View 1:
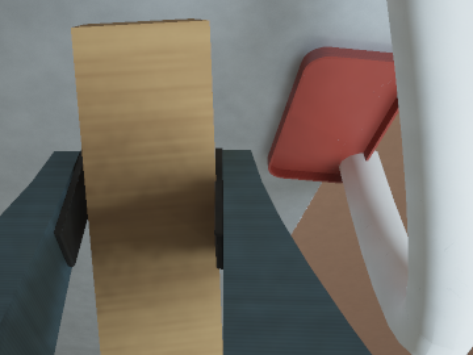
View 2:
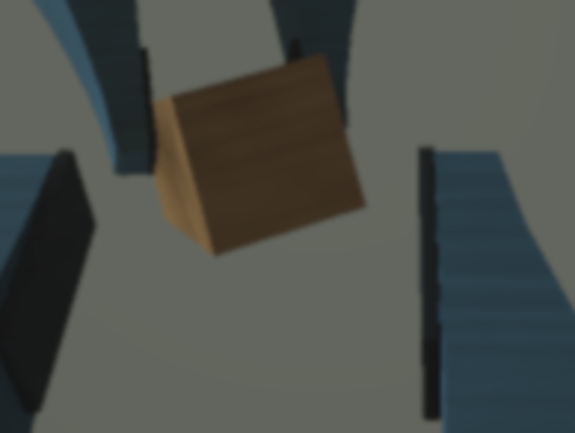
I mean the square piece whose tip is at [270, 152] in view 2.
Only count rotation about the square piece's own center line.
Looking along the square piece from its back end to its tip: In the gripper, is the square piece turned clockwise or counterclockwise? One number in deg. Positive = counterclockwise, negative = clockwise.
-12
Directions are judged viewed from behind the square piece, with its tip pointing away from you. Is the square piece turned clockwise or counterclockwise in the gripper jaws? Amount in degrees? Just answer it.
Clockwise, 12 degrees
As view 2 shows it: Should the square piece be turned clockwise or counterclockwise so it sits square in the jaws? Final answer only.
Clockwise
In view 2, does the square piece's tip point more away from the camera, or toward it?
Toward
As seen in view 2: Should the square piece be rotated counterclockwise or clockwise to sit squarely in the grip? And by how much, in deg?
Clockwise, 12 degrees
